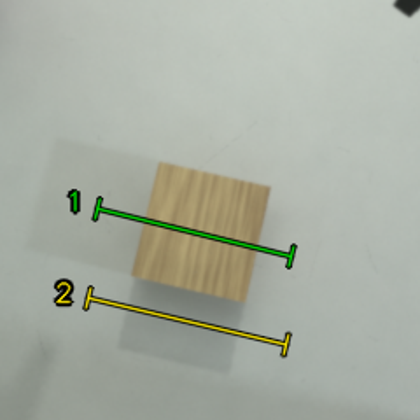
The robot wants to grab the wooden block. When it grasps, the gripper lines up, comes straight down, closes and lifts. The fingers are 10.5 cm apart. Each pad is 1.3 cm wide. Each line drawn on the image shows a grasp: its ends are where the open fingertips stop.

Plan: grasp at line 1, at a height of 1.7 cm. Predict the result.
It's held firmly, and lifts cleanly.
